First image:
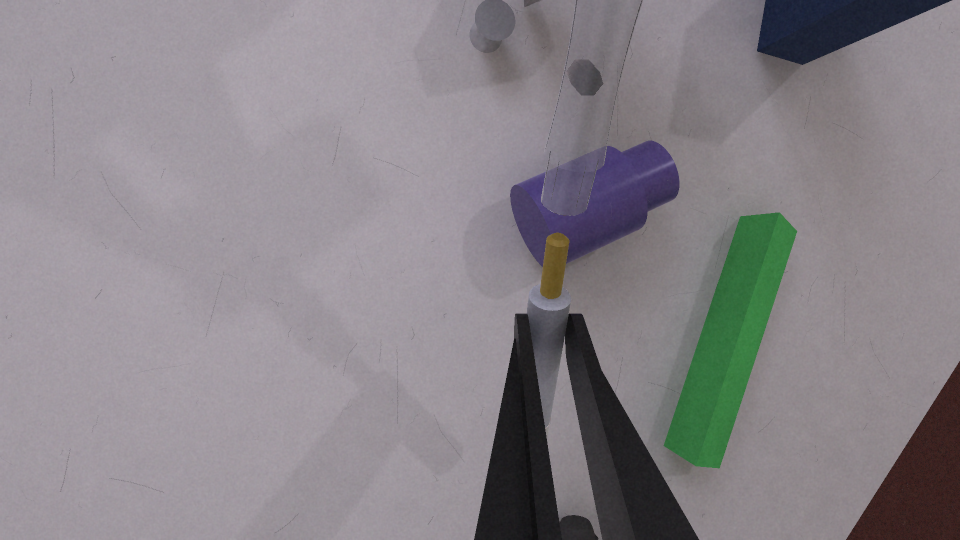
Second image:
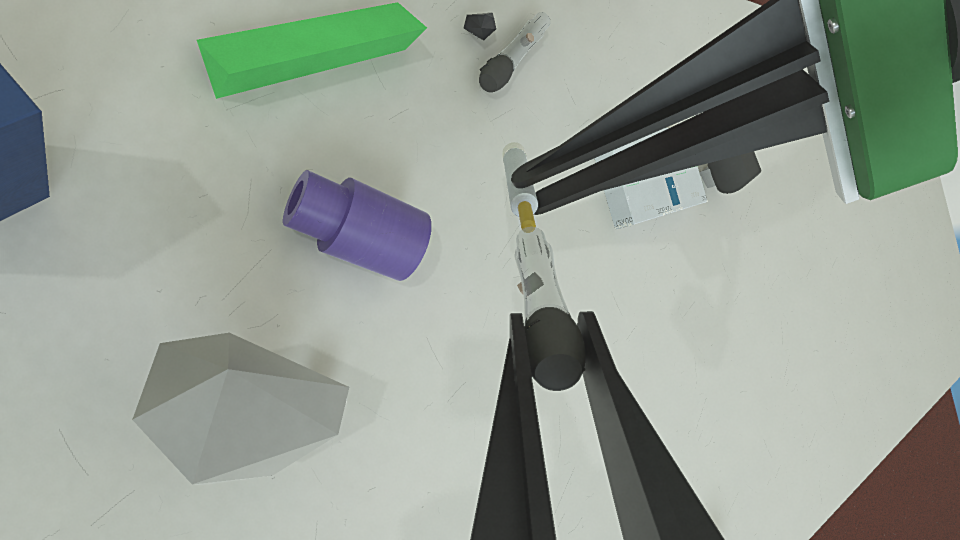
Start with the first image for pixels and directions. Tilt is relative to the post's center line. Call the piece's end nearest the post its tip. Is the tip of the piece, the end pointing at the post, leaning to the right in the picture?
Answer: No
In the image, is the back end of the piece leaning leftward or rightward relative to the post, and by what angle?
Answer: Rightward, 4°
